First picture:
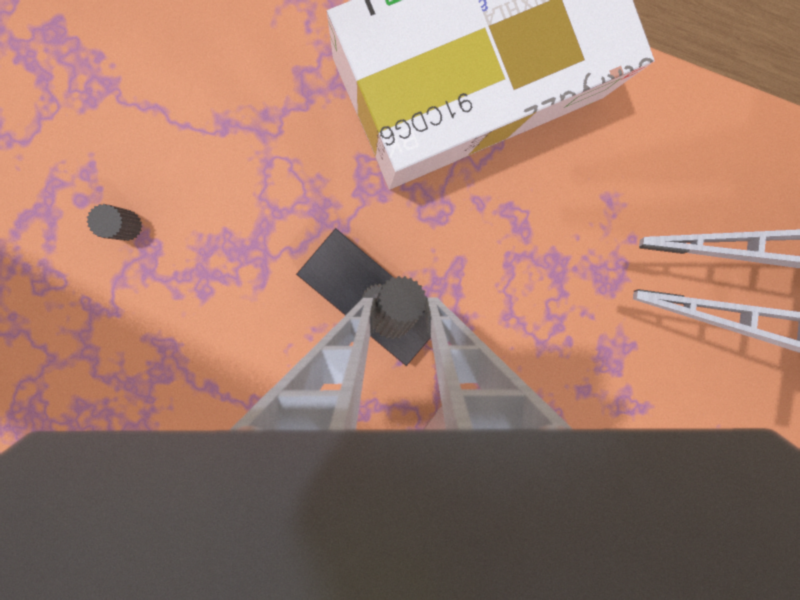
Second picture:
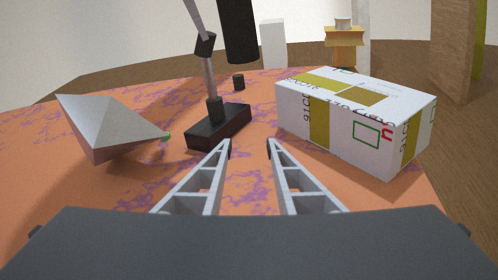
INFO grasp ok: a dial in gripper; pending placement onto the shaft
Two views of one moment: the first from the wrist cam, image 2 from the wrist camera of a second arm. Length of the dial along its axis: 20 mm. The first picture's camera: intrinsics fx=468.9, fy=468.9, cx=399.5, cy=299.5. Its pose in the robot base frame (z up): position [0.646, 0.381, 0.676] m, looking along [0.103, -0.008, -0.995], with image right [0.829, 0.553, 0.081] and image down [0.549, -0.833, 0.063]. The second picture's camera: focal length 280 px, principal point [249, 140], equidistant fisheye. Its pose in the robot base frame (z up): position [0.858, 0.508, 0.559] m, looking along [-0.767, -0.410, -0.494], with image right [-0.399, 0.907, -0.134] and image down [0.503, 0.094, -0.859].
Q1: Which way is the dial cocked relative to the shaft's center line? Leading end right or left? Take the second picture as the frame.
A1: left
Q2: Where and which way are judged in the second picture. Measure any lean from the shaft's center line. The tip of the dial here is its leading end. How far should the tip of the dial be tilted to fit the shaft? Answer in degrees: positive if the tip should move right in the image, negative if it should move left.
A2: +22°
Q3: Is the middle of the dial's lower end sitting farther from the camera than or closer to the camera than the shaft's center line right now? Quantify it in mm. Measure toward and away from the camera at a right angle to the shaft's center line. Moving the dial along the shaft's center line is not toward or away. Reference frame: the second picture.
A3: closer, 3 mm
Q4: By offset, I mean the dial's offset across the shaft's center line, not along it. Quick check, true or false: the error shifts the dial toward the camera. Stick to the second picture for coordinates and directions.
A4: True
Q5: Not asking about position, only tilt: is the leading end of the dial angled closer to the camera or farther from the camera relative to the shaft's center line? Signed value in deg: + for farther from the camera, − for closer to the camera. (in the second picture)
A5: +9
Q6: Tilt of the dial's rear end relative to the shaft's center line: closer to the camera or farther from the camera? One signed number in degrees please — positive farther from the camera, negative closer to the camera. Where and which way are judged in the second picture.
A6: -9
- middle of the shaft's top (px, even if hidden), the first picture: [383, 310]
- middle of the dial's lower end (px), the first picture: [391, 317]
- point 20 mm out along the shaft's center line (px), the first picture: [386, 316]
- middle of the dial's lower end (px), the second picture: [202, 54]
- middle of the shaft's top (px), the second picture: [205, 57]
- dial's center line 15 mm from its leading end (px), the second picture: [206, 38]
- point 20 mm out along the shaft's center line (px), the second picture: [201, 35]
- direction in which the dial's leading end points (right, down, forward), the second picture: [-0.27, 0.80, 0.53]
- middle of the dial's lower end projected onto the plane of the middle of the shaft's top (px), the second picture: [203, 58]
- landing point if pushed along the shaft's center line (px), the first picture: [390, 316]
